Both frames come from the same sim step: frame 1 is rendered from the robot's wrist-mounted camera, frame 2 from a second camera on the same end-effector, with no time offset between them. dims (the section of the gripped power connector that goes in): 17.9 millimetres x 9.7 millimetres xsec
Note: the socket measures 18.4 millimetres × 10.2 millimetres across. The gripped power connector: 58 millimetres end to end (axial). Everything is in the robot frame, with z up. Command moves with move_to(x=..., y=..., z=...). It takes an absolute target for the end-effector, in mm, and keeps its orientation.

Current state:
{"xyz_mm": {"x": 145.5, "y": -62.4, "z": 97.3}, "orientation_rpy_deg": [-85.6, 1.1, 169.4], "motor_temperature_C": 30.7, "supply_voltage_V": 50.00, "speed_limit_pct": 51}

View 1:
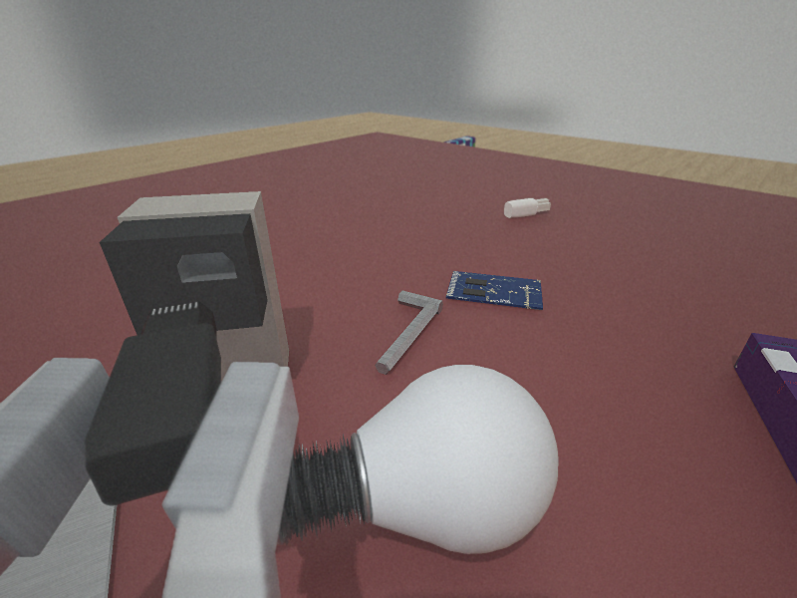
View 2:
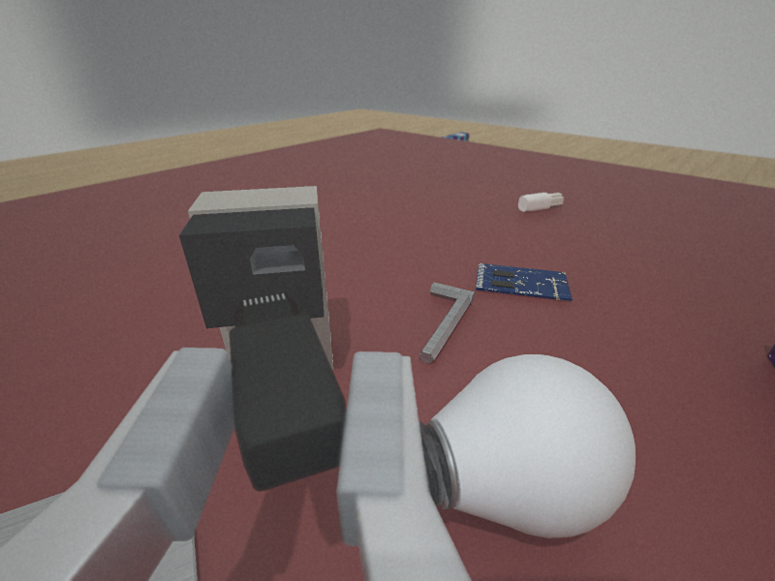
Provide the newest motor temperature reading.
30.7 C

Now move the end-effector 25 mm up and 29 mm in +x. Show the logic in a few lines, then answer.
Now at {"x": 145.5, "y": -62.4, "z": 97.3}
Move by {"x": 29.0, "y": 0.0, "z": 25.0}
x: 145.5 + 29.0 = 174.5
y: -62.4 + 0.0 = -62.4
z: 97.3 + 25.0 = 122.3
Final answer: move_to(x=174.5, y=-62.4, z=122.3)
